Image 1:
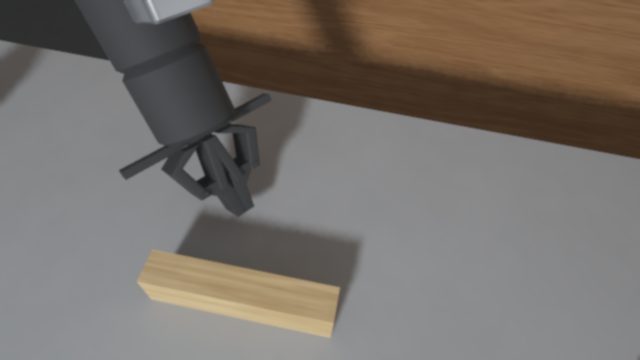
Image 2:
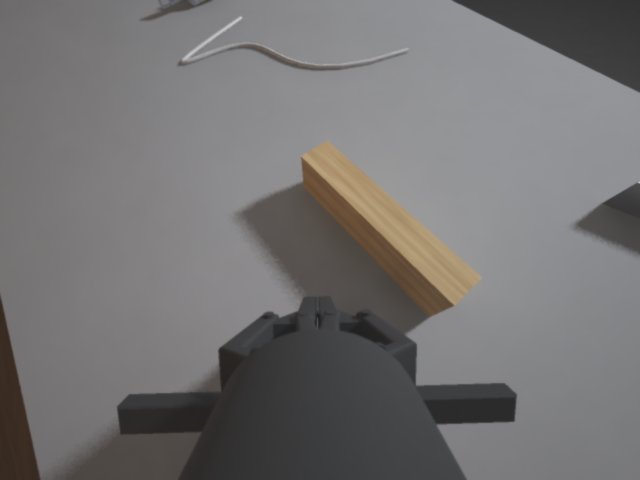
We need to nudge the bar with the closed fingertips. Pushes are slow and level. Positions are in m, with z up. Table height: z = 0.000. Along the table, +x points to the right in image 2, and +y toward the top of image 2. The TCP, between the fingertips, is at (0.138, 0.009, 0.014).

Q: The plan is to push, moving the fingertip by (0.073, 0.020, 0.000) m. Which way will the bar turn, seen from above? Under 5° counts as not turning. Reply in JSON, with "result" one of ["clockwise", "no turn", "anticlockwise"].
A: {"result": "anticlockwise"}

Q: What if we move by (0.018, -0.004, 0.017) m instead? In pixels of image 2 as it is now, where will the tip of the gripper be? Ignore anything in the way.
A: (353, 318)

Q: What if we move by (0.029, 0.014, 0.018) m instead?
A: (374, 281)
